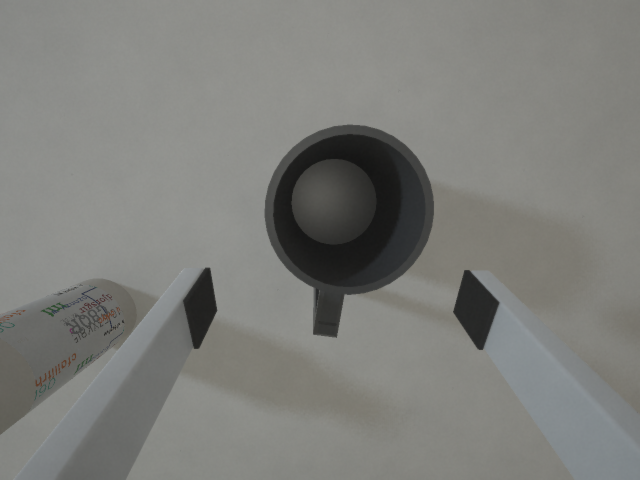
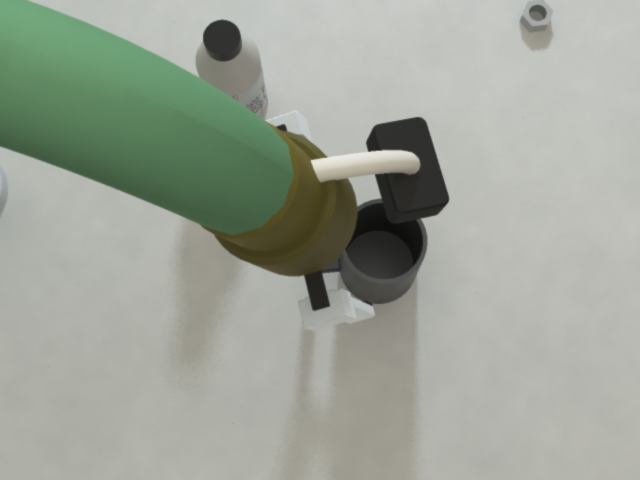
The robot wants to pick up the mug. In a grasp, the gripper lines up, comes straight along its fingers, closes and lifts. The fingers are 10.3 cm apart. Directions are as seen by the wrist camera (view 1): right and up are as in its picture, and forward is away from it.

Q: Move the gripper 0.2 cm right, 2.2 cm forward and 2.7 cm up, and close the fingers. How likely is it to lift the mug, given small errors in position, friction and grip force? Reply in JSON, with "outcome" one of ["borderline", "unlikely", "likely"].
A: {"outcome": "likely"}

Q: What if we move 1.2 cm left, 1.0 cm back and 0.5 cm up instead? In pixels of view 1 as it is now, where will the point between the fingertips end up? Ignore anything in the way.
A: [308, 281]

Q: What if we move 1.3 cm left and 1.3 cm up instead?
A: [305, 260]

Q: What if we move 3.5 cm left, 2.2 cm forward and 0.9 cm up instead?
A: [264, 265]

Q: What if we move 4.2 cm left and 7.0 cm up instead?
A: [237, 124]

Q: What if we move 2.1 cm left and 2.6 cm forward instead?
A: [292, 281]

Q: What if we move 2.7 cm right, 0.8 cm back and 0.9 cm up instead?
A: [407, 271]

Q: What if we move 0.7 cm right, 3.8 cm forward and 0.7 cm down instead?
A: [345, 291]

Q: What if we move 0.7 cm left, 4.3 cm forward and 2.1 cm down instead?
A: [319, 313]
